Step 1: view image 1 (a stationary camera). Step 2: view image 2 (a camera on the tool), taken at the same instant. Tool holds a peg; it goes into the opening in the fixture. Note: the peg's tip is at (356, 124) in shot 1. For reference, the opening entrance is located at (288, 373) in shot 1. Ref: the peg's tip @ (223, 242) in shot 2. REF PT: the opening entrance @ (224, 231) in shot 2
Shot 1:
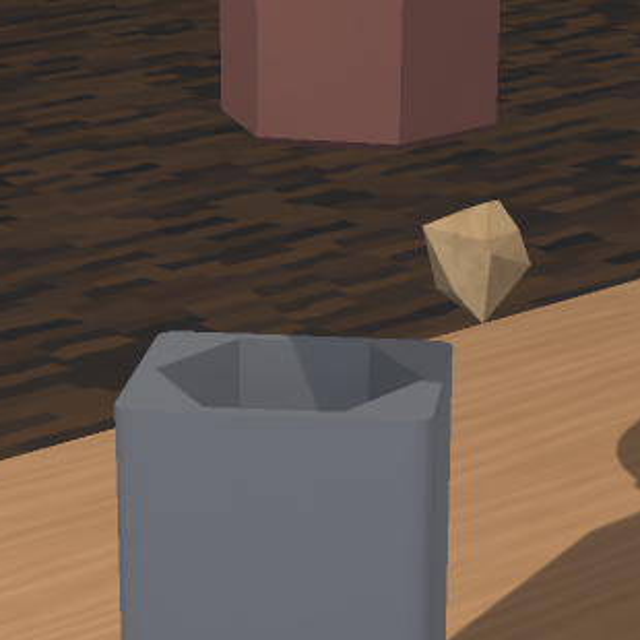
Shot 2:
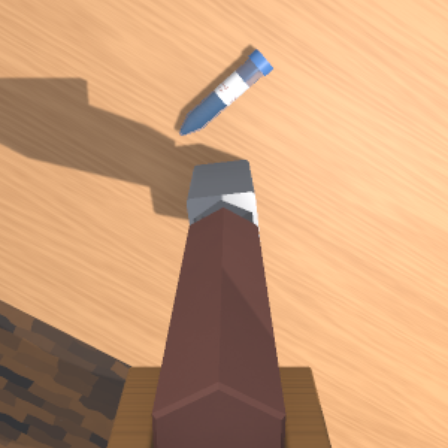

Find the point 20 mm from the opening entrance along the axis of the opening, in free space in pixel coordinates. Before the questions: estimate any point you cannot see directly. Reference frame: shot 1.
(288, 241)
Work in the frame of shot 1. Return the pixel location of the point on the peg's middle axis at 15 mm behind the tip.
(358, 16)
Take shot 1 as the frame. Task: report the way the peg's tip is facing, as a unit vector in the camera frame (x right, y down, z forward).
[0.00, 0.91, 0.41]
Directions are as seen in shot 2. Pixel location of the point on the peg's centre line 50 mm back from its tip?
(222, 293)
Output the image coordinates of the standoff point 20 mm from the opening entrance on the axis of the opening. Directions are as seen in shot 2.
(224, 245)
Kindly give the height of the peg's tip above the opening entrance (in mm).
37.3 mm
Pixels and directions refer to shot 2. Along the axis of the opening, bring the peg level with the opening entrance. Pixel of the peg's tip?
(223, 216)
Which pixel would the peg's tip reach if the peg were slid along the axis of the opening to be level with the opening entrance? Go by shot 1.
(354, 377)
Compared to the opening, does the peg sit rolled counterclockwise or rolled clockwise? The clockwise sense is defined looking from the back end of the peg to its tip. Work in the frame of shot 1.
clockwise
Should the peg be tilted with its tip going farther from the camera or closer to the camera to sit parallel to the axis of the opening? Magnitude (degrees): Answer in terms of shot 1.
0°
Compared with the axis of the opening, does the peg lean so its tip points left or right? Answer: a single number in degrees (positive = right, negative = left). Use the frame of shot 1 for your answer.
0
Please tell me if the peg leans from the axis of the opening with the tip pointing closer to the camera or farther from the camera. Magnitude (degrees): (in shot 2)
0°
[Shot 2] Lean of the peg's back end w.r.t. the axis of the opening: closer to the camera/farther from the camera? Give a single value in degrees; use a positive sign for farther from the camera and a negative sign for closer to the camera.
0
